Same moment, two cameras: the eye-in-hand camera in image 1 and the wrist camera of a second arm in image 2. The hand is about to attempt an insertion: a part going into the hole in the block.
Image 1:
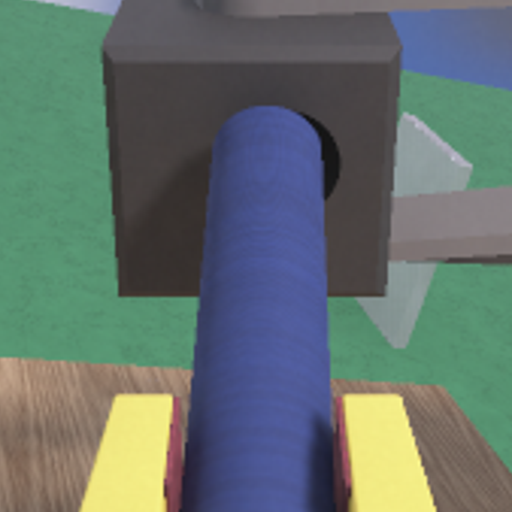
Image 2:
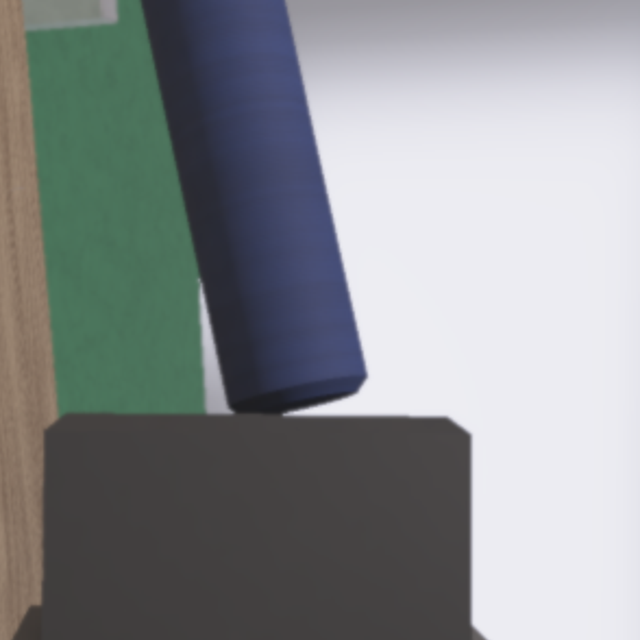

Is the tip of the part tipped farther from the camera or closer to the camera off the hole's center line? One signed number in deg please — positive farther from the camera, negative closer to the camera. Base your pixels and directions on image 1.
-12
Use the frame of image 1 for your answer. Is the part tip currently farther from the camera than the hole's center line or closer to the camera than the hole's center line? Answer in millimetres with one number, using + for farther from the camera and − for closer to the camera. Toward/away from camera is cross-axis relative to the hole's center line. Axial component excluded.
-4
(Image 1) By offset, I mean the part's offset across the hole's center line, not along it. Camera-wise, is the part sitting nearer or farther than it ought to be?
nearer
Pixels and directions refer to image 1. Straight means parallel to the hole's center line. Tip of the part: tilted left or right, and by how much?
Right by 2°
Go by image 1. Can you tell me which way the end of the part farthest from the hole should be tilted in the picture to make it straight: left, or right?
Right
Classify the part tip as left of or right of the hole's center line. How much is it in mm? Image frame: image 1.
left, 2 mm
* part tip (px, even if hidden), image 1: (267, 149)
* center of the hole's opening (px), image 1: (284, 166)
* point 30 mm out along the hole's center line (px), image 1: (288, 247)
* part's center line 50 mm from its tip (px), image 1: (261, 381)
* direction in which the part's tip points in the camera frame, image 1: [0.02, -0.68, 0.73]
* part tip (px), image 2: (300, 405)
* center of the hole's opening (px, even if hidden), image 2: (271, 426)
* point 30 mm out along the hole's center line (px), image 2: (272, 152)
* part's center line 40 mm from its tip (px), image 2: (224, 58)
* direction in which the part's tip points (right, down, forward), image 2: [0.21, 0.98, -0.06]
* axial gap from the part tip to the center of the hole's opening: 3 mm
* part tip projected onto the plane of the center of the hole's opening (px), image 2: (300, 428)
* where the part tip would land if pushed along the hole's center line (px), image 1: (266, 143)
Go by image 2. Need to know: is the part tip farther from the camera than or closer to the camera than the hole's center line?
farther
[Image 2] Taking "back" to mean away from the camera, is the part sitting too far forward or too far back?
too far back
